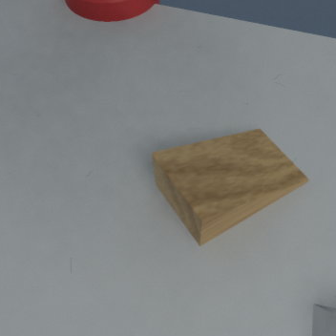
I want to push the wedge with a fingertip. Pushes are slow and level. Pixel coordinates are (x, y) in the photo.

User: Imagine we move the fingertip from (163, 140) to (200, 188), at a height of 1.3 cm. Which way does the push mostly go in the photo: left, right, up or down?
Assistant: down

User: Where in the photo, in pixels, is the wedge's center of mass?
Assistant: (218, 182)

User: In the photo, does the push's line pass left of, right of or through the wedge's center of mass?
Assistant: Left of it

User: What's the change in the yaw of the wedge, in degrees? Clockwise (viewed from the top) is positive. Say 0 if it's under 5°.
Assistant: -30
